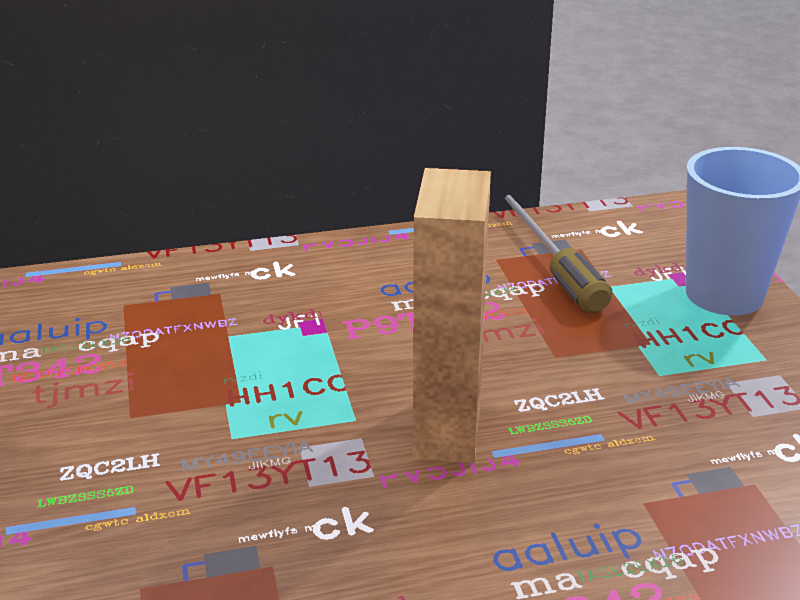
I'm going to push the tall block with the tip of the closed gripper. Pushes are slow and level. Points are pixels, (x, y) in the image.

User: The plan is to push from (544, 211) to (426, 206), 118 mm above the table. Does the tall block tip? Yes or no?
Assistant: Yes
